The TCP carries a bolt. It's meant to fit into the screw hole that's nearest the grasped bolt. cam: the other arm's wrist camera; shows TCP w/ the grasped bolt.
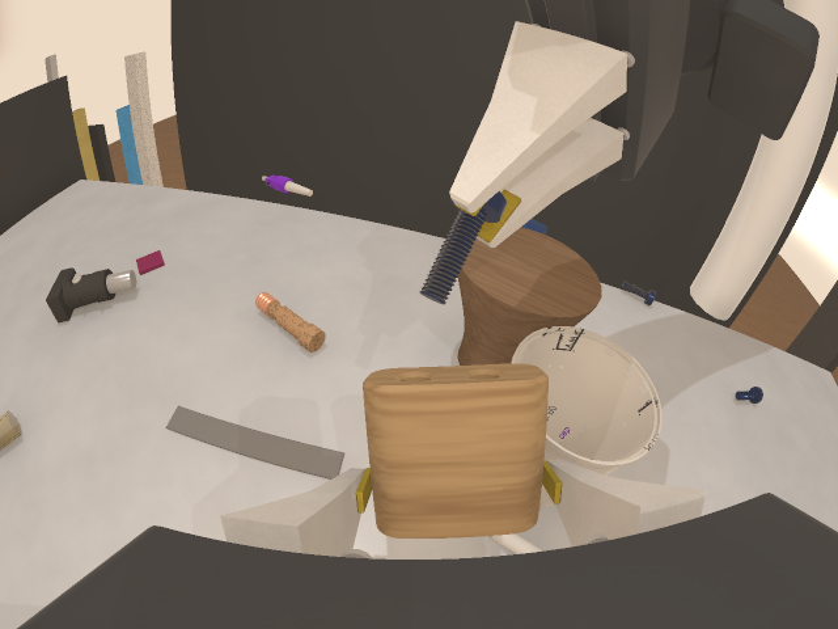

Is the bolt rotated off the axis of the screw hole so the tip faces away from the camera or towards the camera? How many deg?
towards, 8°
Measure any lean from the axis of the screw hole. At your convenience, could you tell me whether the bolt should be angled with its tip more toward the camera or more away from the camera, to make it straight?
Away
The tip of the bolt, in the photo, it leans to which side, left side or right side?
left
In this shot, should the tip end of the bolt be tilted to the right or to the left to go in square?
It should be tilted to the right.
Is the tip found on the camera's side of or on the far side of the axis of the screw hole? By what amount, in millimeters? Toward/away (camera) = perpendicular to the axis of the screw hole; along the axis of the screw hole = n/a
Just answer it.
far side, 1.5 mm
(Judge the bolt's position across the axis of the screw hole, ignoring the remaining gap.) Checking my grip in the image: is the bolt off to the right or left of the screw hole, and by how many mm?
Right, 5.4 mm
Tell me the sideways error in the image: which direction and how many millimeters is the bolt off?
Right, 5.4 mm
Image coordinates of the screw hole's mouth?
(414, 376)
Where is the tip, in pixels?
(432, 298)
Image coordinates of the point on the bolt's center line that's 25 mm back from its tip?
(470, 217)
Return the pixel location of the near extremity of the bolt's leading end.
(433, 297)
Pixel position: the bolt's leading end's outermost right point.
(445, 305)
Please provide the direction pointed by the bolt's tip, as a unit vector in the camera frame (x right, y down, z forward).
[-0.43, 0.90, -0.01]
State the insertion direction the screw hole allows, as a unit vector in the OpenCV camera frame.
[0.04, 0.99, 0.12]
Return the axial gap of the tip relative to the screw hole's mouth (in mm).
20.6 mm
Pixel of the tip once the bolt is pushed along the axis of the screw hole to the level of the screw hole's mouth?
(434, 374)
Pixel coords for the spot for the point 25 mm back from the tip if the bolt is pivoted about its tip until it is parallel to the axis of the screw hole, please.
(427, 205)
